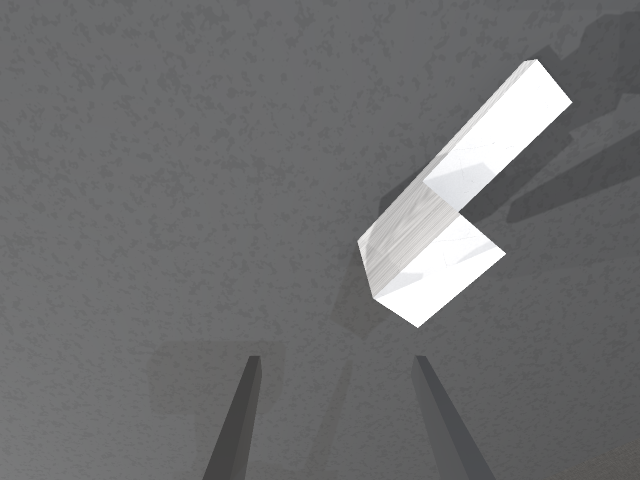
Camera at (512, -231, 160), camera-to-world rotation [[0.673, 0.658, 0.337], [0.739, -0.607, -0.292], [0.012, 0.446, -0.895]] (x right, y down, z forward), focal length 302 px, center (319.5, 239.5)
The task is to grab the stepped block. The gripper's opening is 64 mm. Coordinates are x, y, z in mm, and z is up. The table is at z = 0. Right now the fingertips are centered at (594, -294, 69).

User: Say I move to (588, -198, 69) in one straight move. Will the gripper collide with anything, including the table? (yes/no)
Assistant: no

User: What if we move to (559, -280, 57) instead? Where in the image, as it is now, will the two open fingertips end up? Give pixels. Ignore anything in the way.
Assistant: (225, 276) and (384, 277)

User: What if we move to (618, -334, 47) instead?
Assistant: (250, 389) and (366, 389)

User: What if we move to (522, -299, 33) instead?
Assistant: (149, 221) and (291, 222)

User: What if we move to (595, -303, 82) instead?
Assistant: (242, 403) and (405, 403)
